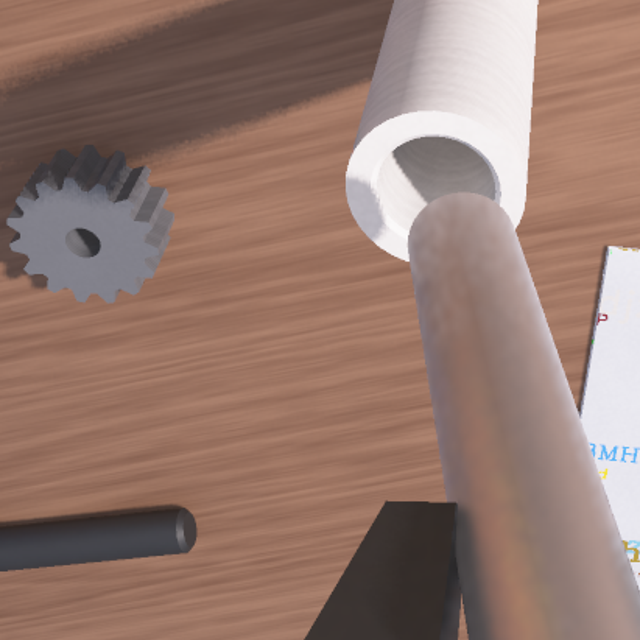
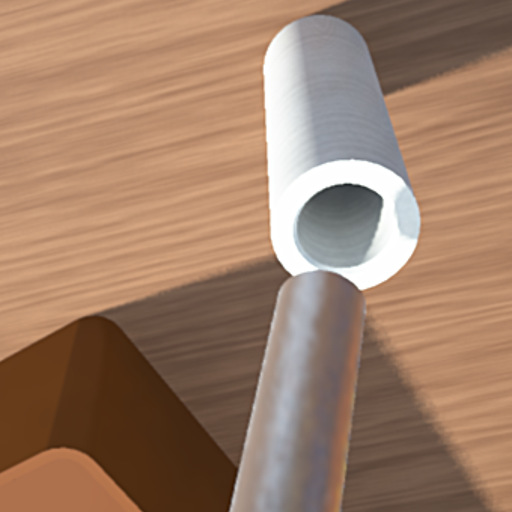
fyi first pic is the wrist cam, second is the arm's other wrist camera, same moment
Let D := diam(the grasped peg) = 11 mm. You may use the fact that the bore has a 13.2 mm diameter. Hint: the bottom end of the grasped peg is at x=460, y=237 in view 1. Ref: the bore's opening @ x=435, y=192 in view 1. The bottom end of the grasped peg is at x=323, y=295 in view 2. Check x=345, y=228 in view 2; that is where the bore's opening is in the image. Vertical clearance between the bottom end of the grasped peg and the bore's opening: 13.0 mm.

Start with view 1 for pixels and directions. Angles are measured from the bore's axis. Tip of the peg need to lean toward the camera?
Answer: Yes
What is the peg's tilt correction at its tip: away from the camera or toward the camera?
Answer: The tip needs 11° toward the camera.
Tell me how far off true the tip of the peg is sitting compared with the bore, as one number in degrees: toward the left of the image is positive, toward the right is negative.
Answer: 8°
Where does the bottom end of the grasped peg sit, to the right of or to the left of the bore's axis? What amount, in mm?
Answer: 3.3 mm right
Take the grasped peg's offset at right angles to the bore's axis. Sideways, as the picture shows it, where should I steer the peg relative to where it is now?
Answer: Further left
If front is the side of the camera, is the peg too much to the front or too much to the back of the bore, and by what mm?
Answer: Too much to the front, 3.0 mm.
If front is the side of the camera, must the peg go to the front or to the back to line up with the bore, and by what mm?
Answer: To the back, 3.0 mm.
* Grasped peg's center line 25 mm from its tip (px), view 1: x=488, y=351
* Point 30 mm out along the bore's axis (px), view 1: x=408, y=358
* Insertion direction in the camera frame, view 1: [0.01, -0.59, 0.81]
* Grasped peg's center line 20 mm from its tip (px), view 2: x=302, y=415
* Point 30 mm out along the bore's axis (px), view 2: x=368, y=361
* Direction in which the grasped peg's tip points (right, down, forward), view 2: [0.18, -0.69, 0.70]
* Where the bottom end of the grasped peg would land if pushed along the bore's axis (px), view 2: x=316, y=244
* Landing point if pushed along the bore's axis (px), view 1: x=469, y=173
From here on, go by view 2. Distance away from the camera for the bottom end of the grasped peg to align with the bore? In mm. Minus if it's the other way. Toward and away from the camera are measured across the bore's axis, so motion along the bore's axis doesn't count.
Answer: -1.7
